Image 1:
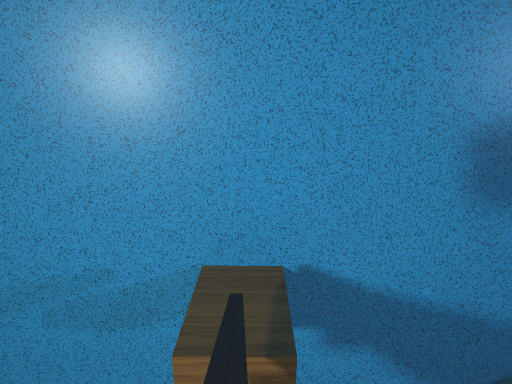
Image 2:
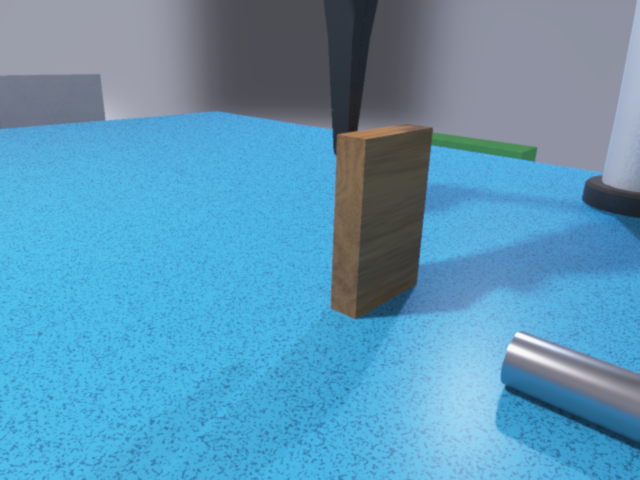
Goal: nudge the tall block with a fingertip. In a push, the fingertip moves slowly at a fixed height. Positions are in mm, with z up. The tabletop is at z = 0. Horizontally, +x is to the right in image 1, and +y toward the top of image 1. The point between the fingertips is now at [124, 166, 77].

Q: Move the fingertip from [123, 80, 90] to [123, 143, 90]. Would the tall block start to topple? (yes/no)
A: yes
